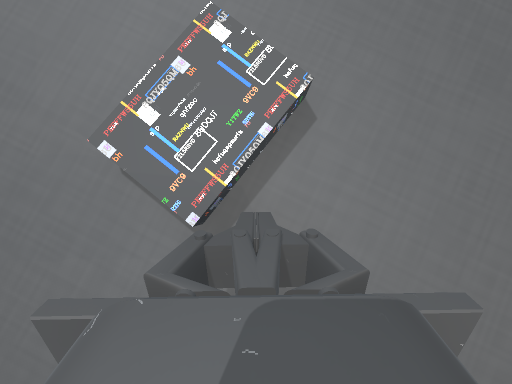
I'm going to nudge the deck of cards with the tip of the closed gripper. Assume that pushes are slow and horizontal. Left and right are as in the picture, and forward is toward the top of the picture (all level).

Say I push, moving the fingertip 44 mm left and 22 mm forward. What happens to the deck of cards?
It slides, and turns clockwise by about 30° (seen from above).

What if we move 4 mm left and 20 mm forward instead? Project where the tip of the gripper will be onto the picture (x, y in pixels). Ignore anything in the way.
(248, 190)
